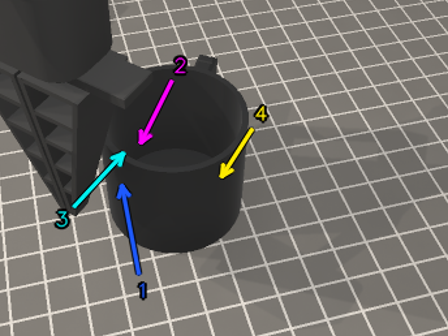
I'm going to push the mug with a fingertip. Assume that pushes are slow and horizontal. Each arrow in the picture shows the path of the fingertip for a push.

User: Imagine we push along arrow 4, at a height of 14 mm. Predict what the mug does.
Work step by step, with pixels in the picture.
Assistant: The push goes from (251, 129) to (221, 176).
In the picture, it goes mostly down.
The center of mass is at (177, 159). Projected to the push's height, it's at (177, 176).
The push's line passes right of the center of mass.
Pushing down, right of the center of mass, turns it clockwise.
Answer: It slides, and turns clockwise by about 10° (seen from above).
